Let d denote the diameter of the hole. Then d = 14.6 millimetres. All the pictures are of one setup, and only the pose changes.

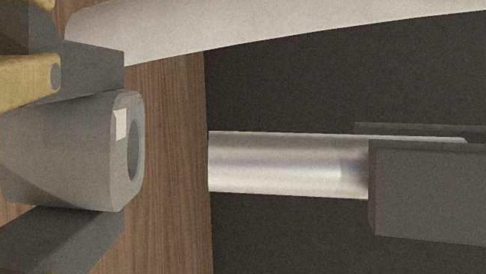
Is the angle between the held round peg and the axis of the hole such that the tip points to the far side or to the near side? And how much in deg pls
near side, 3°
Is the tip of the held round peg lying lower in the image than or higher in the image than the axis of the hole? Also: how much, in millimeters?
lower, 1.6 mm
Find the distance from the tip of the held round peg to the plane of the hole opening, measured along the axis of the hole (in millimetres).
18.2 mm

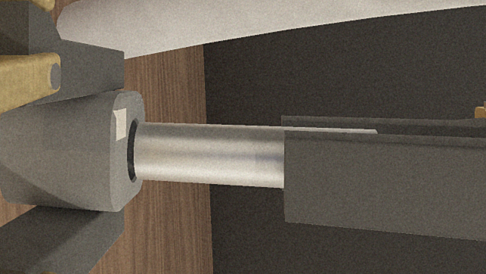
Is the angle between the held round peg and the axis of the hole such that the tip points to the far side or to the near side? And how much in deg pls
0°
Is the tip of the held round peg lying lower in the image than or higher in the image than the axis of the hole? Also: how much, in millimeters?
0.0 mm
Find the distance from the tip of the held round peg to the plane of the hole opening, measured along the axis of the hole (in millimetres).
1.4 mm

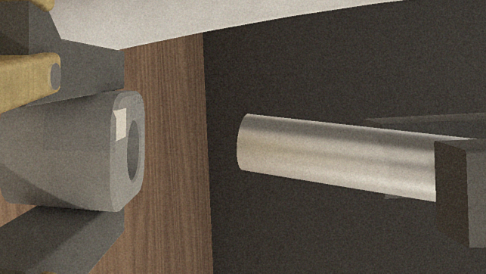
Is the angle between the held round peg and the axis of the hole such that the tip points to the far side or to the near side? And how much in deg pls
far side, 15°
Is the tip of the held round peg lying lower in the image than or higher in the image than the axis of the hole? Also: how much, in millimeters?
higher, 3.2 mm
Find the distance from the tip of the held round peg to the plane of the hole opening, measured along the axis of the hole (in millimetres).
26.1 mm

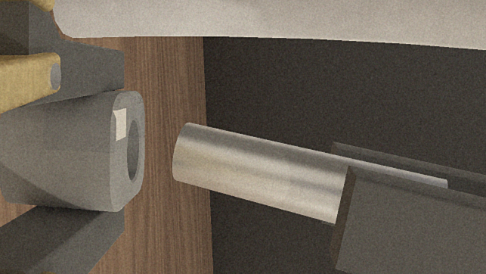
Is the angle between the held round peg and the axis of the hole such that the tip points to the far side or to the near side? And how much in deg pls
far side, 9°
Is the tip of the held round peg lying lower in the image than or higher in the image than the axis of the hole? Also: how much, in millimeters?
higher, 0.2 mm
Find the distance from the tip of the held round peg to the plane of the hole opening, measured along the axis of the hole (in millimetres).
12.2 mm

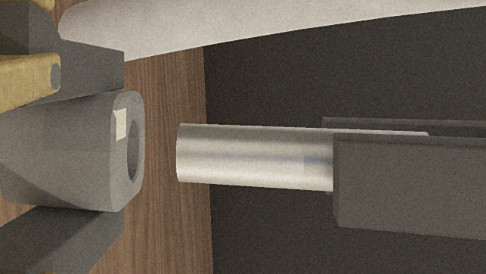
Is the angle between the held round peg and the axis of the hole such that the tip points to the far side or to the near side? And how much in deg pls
0°
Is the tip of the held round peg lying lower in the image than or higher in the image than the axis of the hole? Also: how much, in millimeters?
0.0 mm
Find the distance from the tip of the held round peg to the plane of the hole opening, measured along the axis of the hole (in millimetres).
11.2 mm

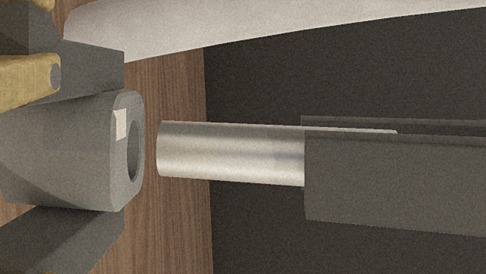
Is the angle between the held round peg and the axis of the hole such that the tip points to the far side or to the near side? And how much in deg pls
far side, 2°
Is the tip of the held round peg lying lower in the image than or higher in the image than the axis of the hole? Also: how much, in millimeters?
higher, 0.8 mm
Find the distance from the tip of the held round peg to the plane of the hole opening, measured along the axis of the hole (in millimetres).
6.0 mm
